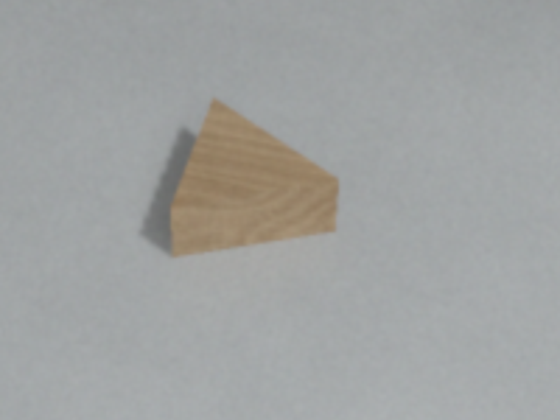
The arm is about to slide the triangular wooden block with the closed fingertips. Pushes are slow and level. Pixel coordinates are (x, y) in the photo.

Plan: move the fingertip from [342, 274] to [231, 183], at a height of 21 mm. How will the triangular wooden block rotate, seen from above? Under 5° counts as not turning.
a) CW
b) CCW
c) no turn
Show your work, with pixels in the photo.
In the photo, it goes mostly left.
The center of mass is at [240, 186]. Projected to the push's height, it's at [241, 170].
The push's line passes below the center of mass.
Pushing left, below the center of mass, turns it clockwise.
Answer: a
